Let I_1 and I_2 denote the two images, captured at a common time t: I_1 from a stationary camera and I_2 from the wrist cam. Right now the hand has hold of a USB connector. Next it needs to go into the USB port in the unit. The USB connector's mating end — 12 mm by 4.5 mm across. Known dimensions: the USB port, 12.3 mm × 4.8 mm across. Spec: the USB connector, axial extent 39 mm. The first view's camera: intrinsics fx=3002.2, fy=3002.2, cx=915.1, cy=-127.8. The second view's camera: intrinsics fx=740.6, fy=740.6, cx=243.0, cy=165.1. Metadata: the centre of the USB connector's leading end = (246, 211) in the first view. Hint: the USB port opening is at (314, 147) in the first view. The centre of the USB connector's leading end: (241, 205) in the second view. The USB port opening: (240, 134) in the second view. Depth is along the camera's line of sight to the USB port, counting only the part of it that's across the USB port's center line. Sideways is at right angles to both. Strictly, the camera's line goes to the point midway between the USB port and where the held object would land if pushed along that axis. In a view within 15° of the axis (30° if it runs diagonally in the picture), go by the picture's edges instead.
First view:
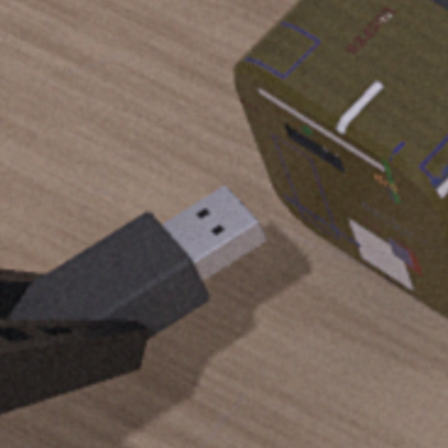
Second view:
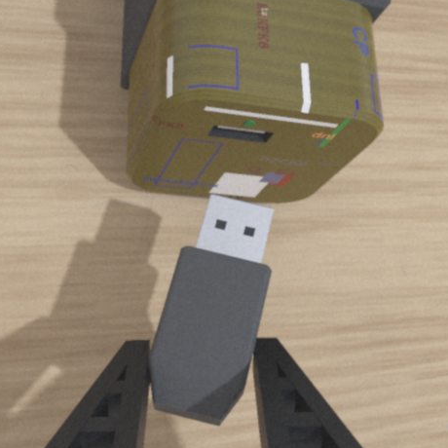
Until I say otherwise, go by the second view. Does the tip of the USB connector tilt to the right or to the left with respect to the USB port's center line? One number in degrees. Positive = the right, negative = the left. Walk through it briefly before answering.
Tip at (241, 205)
30 mm back along its center line: (200, 362)
If it were straight, that would be at (246, 371)
The difference has a component of 45.2 px to the left
At about 5.93 px/mm, that's 45.2 / 5.93 = 7.6 mm
Its back end leans asin(7.6 / 30) = 15° that way, so its tip points to the right
So: 15
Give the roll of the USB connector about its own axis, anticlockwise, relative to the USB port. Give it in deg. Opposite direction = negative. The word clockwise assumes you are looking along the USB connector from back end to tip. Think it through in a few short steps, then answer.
Across its tip, its midline runs from (210, 198) to (272, 213)
Matched to the USB port, that would run from (211, 194) to (270, 216)
So it's rolled about 16° anticlockwise
So: 16
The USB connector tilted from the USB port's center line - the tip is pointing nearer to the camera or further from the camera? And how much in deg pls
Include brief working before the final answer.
If it were straight, the USB connector would be seen about 70° from end-on
It's seen about 64° from end-on
Its back end leans 70 - 64 = 6° nearer to the camera, so its tip points further from the camera
So: Further, 6°
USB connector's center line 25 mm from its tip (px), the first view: (107, 300)
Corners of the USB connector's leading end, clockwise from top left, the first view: (225, 183), (259, 220), (268, 240), (234, 203)
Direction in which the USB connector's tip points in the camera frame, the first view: [0.78, -0.50, 0.38]
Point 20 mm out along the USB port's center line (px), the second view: (243, 231)
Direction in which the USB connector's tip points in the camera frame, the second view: [0.23, -0.85, 0.48]
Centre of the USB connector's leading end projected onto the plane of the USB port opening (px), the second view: (239, 132)
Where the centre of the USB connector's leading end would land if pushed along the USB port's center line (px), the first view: (311, 144)
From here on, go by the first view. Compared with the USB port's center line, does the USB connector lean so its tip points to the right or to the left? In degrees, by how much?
Right, 14°
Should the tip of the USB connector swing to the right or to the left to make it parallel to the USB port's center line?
Left
